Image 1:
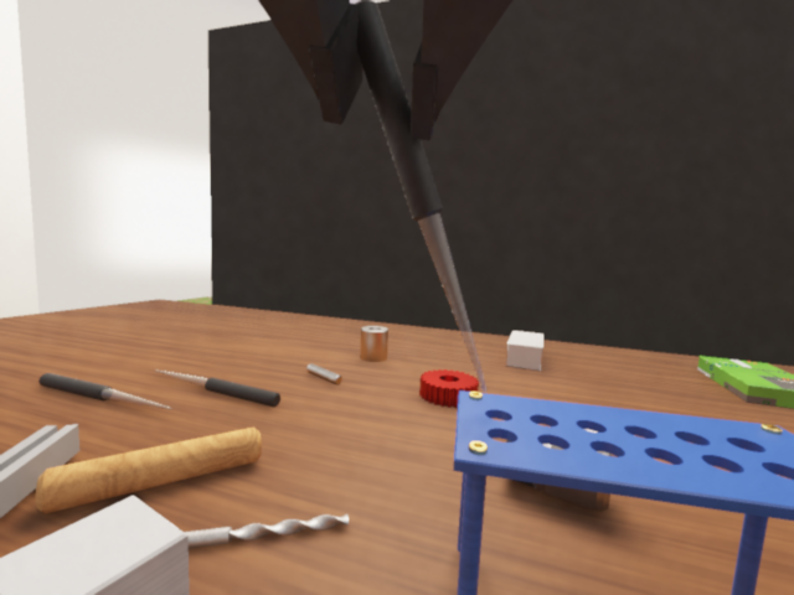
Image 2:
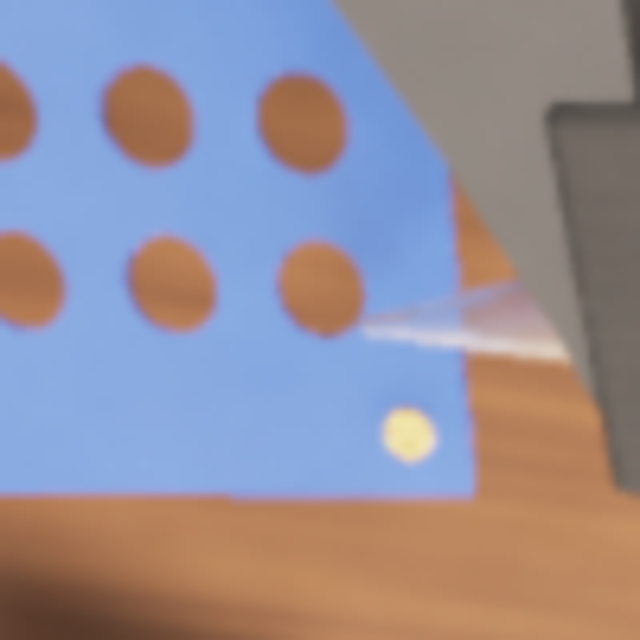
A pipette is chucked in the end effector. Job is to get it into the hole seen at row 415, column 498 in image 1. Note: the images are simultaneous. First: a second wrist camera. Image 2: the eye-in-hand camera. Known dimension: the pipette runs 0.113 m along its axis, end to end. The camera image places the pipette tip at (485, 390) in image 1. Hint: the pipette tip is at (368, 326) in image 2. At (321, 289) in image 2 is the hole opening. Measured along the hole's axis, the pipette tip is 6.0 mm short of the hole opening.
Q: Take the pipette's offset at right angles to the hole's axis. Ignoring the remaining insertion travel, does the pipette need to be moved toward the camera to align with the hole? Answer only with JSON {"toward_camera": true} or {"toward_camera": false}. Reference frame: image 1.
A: {"toward_camera": true}
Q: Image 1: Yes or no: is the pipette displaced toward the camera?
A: No
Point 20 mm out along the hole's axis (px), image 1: (504, 348)
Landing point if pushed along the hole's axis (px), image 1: (483, 409)
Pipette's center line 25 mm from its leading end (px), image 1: (459, 313)
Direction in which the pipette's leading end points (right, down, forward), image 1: [0.32, 0.94, 0.10]
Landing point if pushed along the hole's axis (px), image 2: (373, 323)
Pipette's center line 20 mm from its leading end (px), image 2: (444, 321)
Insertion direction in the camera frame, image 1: [-0.05, 0.99, 0.12]
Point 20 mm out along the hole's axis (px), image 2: (300, 295)
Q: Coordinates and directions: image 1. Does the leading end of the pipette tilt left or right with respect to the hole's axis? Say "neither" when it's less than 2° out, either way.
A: Right
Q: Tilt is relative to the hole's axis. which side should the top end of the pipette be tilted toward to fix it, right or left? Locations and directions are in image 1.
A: right
